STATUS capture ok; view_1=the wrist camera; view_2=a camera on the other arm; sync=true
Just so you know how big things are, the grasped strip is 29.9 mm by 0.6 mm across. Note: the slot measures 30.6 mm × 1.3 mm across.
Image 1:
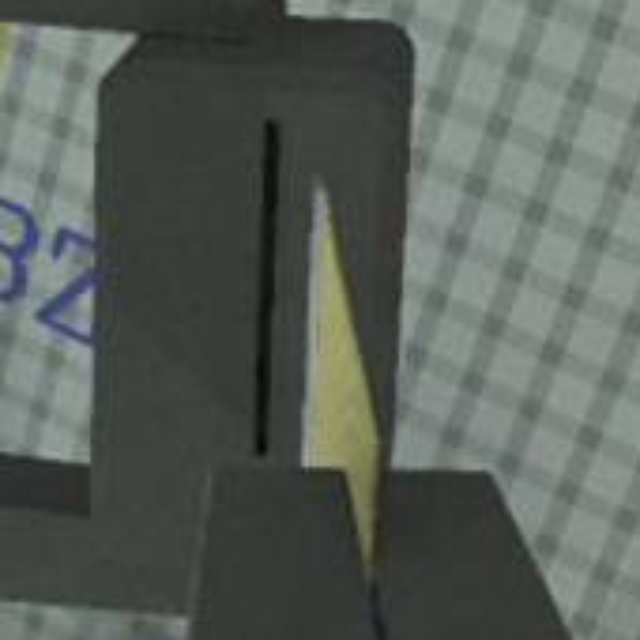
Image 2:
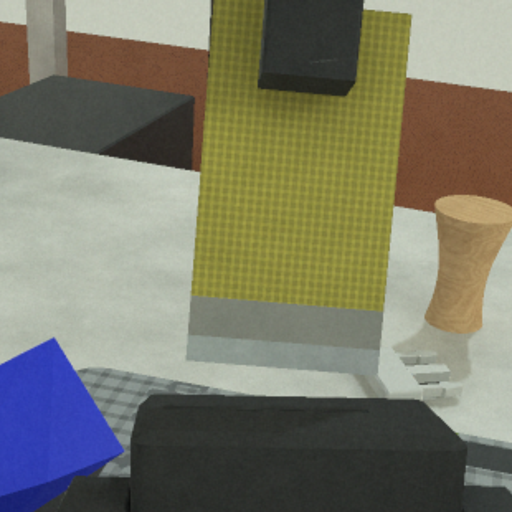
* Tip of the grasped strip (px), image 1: x=310, y=342
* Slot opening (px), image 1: x=266, y=293
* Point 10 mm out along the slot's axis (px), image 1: x=254, y=326
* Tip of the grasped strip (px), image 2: x=281, y=368
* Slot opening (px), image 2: x=266, y=409
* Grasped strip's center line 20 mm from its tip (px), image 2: x=293, y=238
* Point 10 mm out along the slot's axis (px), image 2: x=269, y=344
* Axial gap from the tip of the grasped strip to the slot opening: 5.5 mm
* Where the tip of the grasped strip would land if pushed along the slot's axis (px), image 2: x=280, y=402
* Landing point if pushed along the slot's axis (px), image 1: x=315, y=323
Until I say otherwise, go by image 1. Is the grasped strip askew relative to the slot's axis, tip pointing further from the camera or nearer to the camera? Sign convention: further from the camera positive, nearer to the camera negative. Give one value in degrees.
-1.2
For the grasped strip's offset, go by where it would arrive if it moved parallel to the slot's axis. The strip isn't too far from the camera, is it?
Yes, it is.
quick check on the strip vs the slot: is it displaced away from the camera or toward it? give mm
away from the camera, 1.3 mm
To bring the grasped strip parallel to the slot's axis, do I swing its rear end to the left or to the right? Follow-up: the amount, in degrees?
8.9° left
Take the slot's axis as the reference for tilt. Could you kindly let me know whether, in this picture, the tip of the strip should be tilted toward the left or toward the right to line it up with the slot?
The tip should be tilted toward the right.
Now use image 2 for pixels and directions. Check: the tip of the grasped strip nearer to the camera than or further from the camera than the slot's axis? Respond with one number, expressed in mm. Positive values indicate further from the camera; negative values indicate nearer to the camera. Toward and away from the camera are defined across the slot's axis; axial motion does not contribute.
4.6
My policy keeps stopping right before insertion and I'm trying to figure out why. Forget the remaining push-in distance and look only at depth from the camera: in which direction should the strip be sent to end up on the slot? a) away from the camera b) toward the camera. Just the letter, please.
b
